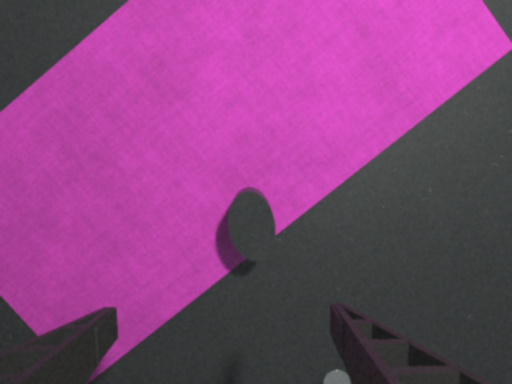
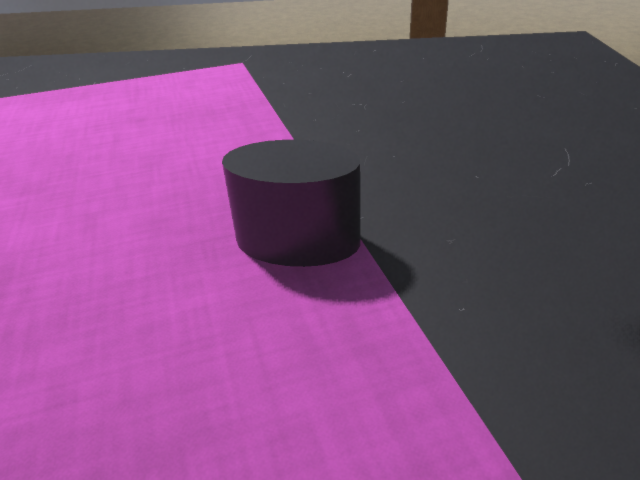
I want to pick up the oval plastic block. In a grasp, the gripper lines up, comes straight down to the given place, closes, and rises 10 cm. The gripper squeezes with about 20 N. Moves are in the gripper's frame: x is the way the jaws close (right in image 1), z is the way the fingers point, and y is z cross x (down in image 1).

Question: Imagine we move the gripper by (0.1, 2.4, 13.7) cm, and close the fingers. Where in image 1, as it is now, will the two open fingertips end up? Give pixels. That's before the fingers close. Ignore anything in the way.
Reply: (187, 269) and (293, 268)

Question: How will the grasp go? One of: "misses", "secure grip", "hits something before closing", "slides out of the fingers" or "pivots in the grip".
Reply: misses

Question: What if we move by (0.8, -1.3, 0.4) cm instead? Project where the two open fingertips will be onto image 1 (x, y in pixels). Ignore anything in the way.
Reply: (138, 288) and (347, 285)

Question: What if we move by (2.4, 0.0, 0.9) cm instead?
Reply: (177, 311) and (377, 308)

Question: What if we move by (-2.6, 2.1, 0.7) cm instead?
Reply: (68, 361) and (268, 357)

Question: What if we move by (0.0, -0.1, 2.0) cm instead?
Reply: (134, 299) and (320, 295)

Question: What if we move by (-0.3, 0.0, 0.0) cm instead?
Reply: (109, 322) and (322, 318)

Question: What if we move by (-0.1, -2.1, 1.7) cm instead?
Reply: (127, 262) and (320, 258)

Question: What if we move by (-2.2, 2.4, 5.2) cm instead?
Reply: (118, 318) and (271, 315)

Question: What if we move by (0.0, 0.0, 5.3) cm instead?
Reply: (155, 277) and (309, 274)
